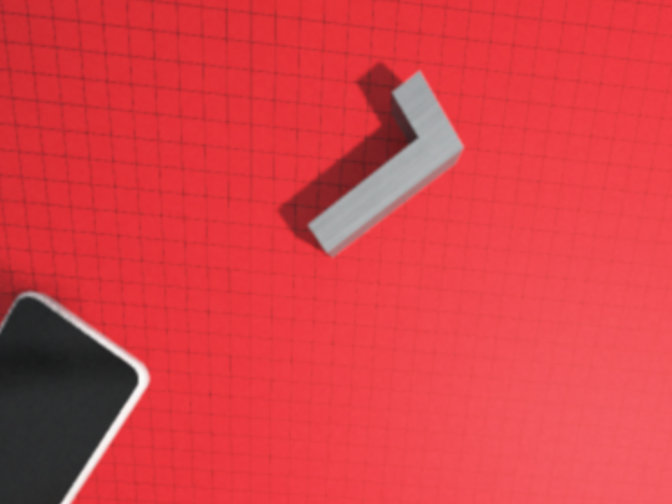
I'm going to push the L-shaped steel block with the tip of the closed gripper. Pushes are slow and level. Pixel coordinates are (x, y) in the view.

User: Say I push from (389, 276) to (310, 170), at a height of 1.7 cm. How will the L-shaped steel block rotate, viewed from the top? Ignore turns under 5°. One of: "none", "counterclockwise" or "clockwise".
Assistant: clockwise
